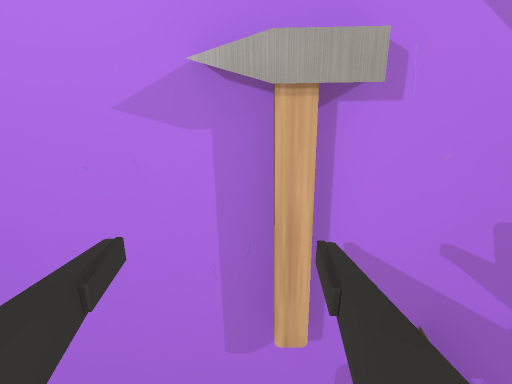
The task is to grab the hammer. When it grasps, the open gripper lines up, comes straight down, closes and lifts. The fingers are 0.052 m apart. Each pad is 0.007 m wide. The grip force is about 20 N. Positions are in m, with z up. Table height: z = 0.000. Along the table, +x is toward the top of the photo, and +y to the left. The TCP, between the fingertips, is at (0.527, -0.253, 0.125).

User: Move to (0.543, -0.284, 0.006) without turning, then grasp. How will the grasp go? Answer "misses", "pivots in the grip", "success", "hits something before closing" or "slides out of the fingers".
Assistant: success

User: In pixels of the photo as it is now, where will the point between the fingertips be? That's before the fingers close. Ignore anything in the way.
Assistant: (295, 119)

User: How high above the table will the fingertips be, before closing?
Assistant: 0.006 m

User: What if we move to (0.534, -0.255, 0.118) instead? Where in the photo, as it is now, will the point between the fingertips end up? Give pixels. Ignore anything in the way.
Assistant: (228, 214)

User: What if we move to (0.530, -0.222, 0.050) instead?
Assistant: (172, 161)

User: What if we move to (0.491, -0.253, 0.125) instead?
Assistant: (224, 352)

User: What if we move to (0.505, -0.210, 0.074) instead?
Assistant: (135, 233)

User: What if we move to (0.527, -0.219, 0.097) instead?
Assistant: (131, 207)
